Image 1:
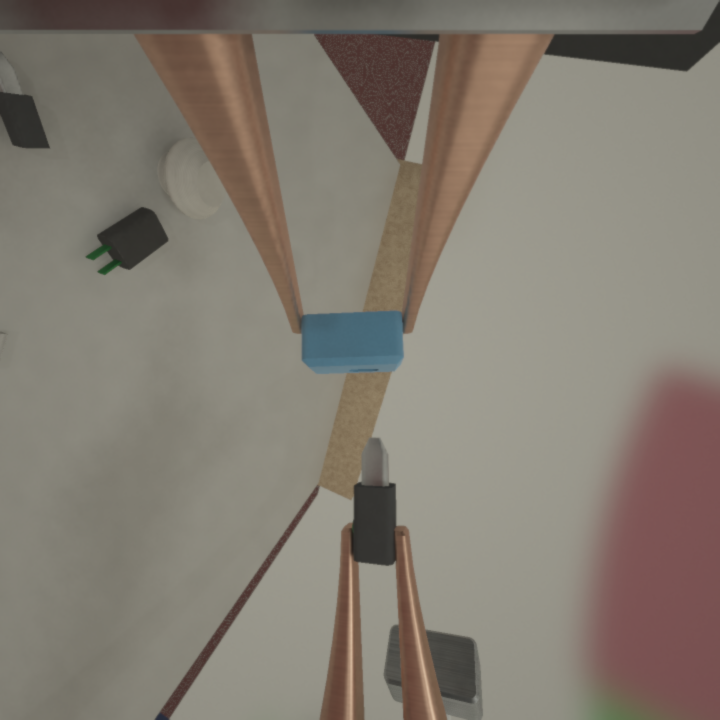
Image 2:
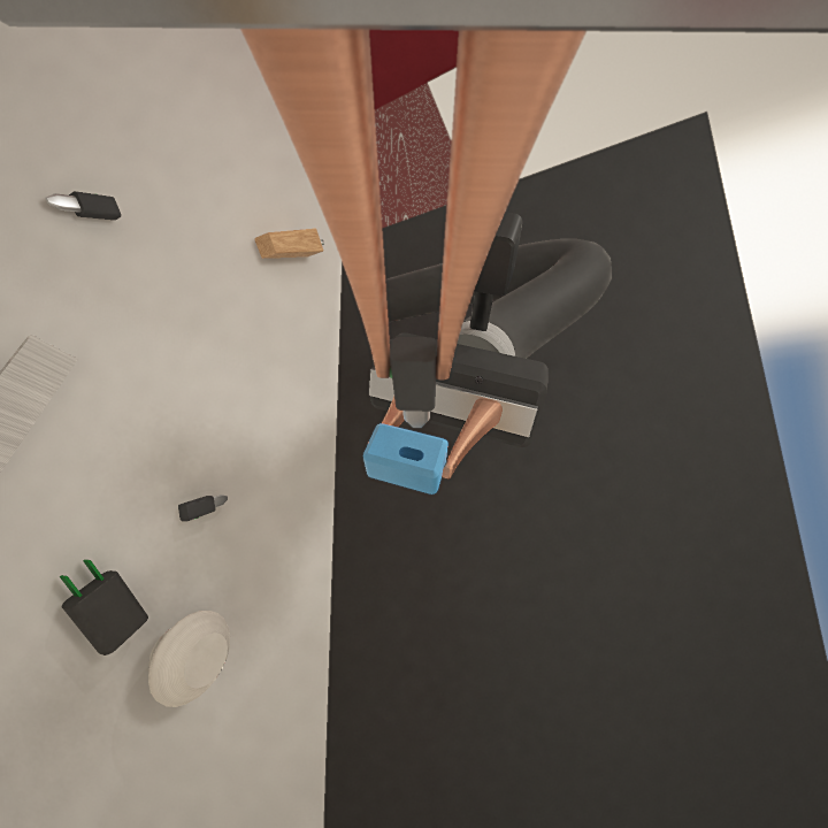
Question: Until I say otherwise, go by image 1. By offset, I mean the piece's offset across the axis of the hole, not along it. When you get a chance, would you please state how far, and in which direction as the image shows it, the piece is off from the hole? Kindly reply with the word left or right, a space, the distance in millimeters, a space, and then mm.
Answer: right 3.2 mm
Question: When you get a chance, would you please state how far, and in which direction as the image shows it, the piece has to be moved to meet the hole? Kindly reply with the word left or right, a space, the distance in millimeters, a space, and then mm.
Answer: left 3.2 mm
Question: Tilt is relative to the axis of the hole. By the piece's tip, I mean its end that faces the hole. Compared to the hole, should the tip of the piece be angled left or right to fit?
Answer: Left.
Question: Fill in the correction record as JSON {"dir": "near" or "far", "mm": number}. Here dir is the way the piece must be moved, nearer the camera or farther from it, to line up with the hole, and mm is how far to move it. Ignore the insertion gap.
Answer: {"dir": "near", "mm": 1.5}
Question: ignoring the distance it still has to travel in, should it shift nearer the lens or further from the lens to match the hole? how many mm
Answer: nearer the lens, 1.5 mm
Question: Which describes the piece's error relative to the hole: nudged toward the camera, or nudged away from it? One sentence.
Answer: It's nudged away from the camera.
